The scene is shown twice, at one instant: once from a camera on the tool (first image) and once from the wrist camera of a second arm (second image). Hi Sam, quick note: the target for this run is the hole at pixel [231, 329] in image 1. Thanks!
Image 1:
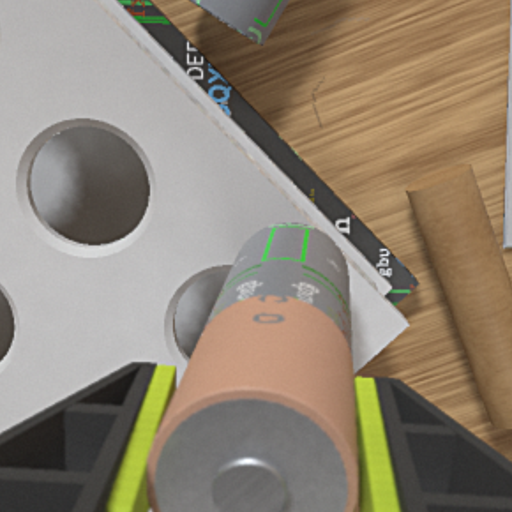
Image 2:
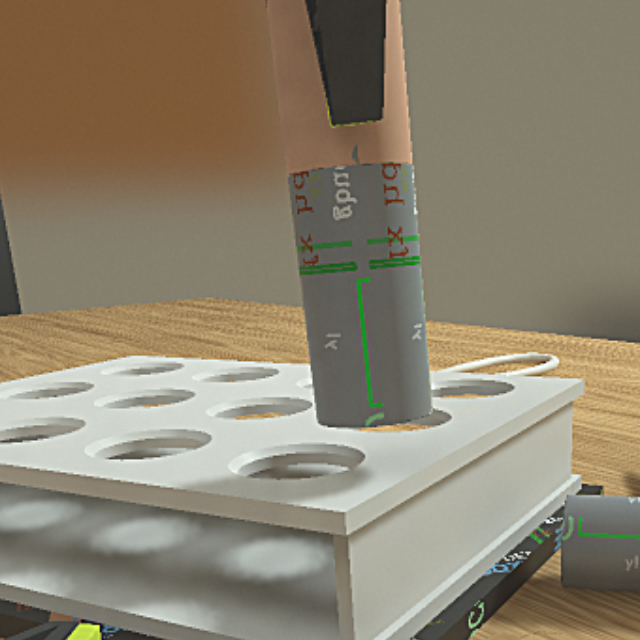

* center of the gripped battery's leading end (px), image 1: (290, 278)
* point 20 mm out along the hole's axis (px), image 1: (222, 367)
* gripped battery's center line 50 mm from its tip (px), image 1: (267, 398)
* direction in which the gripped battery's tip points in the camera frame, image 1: [0.04, -0.27, 0.96]
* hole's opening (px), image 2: (297, 460)
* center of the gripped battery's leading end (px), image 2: (375, 417)
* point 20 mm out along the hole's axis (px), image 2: (288, 355)
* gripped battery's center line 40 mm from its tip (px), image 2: (351, 181)
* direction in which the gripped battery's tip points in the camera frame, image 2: [0.09, 0.95, 0.29]
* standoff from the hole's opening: 9 mm
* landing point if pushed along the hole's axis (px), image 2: (377, 467)
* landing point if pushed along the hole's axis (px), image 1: (290, 266)
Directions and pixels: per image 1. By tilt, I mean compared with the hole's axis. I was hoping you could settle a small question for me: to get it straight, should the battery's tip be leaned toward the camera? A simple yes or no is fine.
No
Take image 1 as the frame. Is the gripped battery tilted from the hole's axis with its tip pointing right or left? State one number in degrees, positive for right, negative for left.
3
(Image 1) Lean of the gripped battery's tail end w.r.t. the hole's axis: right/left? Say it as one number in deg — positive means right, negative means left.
-3
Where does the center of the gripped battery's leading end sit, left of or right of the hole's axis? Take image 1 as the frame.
right
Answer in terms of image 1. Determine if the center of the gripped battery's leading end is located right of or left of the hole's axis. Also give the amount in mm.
right, 10 mm
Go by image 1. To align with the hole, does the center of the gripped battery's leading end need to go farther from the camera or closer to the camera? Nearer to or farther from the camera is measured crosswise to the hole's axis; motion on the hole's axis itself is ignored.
farther
